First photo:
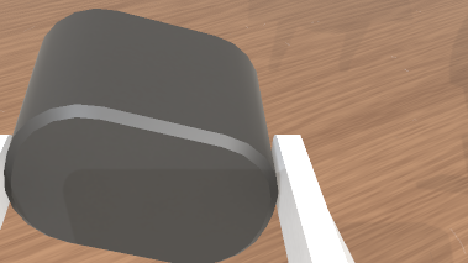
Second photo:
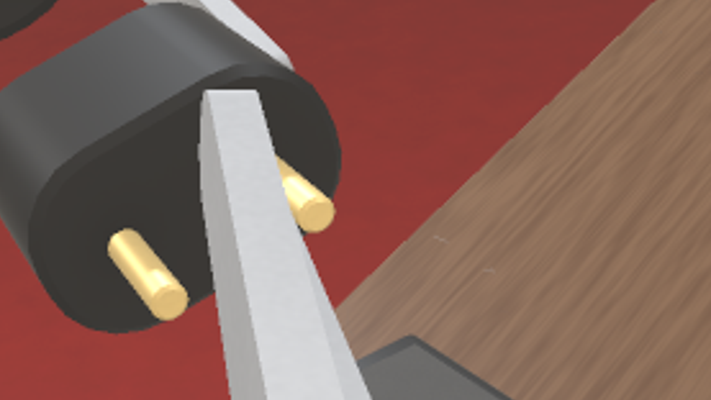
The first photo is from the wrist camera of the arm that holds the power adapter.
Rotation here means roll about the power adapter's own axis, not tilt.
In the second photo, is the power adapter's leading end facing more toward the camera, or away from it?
toward

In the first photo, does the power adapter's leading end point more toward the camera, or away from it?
away

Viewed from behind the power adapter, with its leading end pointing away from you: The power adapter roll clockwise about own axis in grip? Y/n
yes

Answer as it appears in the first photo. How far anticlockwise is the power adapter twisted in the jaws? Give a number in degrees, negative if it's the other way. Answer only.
-15
